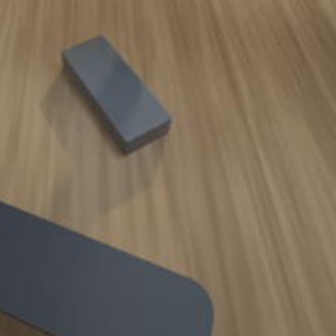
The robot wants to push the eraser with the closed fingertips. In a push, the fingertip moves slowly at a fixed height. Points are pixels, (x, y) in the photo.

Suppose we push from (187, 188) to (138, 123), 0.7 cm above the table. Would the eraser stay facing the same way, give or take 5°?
Yes.
